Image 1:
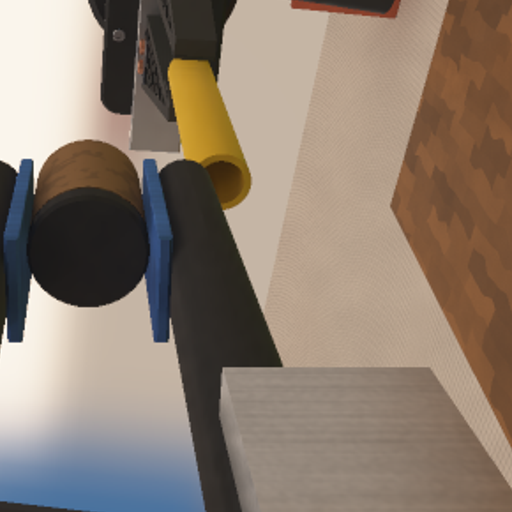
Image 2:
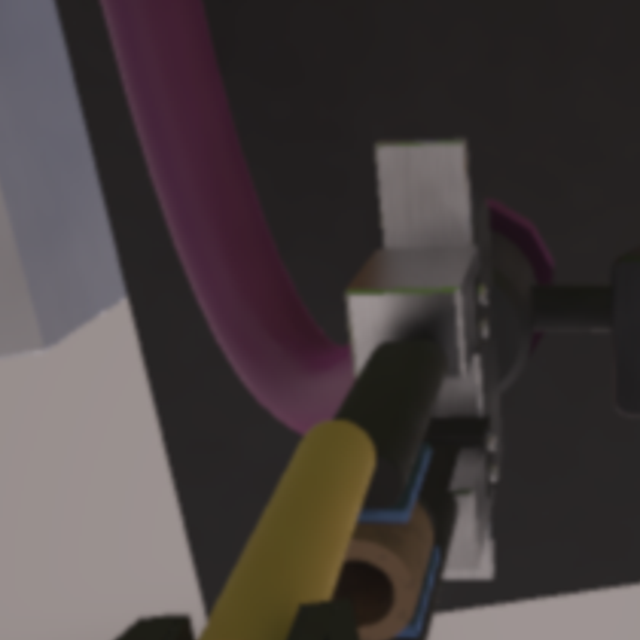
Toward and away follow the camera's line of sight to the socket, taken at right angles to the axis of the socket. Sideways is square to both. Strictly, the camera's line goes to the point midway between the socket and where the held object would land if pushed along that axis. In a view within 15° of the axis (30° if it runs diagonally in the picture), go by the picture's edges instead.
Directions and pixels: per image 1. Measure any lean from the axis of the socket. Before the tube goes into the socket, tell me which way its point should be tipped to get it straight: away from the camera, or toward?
Toward
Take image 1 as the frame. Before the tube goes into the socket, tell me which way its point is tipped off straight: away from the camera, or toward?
Away
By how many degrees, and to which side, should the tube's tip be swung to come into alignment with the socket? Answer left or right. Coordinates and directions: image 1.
2 degrees, right
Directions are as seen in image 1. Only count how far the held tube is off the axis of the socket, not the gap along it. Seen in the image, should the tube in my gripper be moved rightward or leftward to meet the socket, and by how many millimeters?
Leftward, 25.1 mm
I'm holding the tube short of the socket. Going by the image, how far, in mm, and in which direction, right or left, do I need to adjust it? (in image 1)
25.1 mm, left
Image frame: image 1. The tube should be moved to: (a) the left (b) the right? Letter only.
a
